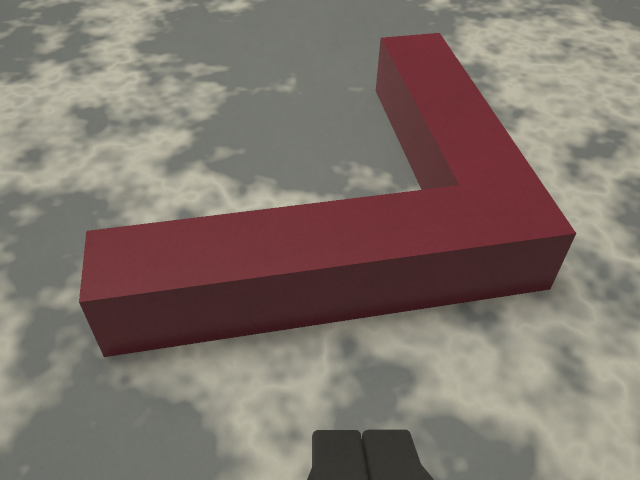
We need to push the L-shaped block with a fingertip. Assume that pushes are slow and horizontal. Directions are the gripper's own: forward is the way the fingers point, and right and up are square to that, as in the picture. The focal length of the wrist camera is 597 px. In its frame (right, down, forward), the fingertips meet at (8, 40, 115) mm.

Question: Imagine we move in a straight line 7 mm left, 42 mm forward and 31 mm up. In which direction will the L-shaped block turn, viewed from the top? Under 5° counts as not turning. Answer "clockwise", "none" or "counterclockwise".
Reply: clockwise
